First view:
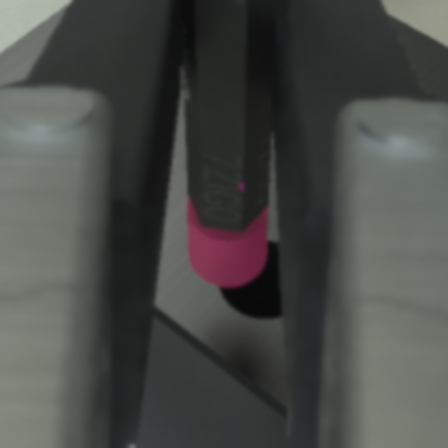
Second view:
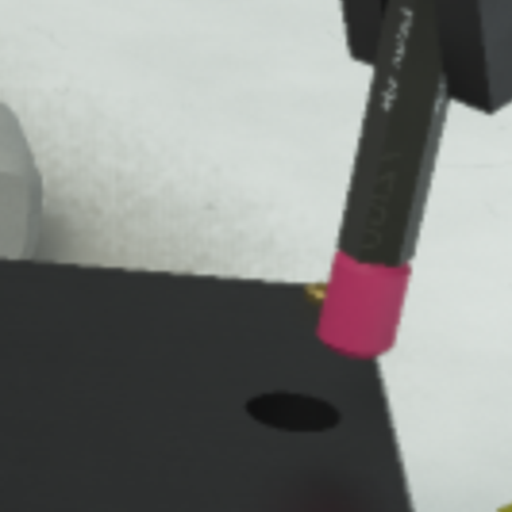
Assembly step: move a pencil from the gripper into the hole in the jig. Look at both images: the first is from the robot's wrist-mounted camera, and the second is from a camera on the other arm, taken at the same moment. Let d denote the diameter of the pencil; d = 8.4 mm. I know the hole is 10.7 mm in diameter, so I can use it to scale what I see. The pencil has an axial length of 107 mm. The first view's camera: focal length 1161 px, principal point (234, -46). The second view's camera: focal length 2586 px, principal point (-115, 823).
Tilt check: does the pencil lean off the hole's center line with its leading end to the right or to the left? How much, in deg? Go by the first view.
Right, 1°
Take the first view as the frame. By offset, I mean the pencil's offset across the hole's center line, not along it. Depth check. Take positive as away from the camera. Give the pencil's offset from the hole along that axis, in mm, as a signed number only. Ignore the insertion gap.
-3.4
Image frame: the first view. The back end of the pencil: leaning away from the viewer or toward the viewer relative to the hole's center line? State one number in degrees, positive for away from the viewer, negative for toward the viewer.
-2
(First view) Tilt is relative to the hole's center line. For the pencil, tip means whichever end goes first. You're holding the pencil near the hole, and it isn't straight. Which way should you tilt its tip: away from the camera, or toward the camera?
toward
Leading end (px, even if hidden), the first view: (227, 257)
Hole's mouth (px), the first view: (263, 278)
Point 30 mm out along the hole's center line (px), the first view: (277, 105)
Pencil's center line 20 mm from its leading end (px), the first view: (228, 143)
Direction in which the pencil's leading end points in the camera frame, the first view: [-0.01, 0.73, 0.69]
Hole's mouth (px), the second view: (293, 412)
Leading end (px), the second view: (354, 346)
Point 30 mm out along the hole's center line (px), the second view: (335, 148)
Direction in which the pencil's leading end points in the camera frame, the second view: [-0.11, 0.83, 0.54]
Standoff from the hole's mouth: 0.0088 m
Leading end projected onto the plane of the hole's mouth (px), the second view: (341, 421)
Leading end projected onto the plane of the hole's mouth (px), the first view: (225, 302)
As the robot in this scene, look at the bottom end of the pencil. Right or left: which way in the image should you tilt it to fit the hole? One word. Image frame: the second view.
right
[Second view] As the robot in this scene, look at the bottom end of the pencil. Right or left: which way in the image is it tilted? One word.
left
